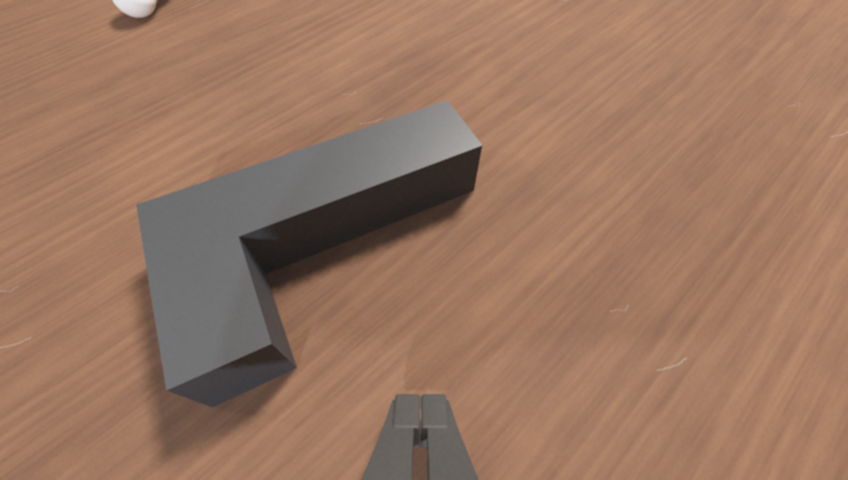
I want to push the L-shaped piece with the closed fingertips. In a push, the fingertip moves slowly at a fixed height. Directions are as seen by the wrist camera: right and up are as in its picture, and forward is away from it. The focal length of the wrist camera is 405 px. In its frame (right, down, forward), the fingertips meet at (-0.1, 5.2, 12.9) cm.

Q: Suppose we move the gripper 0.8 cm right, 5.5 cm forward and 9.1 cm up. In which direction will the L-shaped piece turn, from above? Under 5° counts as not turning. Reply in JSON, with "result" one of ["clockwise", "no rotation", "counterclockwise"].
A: {"result": "counterclockwise"}
